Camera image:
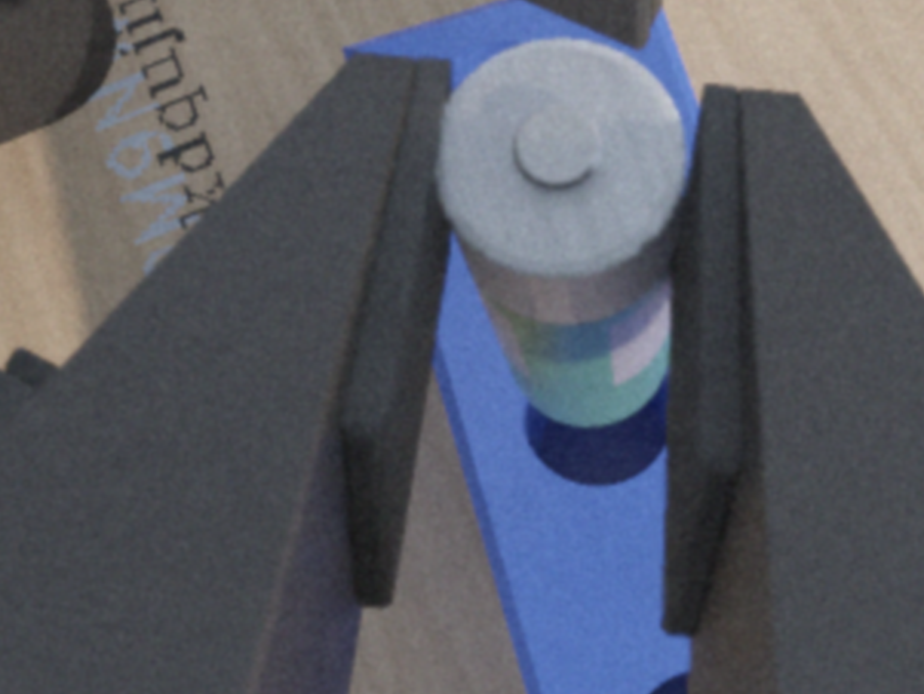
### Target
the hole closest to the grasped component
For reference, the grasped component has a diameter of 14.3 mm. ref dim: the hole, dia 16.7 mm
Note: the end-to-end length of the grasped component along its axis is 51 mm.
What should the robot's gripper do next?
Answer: It's lined up and straight, so guide it straight in.
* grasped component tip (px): (587, 345)
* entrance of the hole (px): (597, 408)
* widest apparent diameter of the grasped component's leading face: 162 px
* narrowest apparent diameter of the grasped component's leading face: 158 px
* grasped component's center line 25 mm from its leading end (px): (576, 270)
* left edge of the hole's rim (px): (520, 408)
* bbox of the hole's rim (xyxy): [520, 332, 675, 486]
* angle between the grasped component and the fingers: 64.4 degrees
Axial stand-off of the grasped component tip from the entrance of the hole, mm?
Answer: Can't tell exactly when looking along the axis: about 16 to 33 mm. A look from the side would settle it.
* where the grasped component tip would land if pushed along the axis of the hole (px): (597, 406)
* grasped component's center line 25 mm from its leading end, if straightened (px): (576, 270)
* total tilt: 0.0 degrees
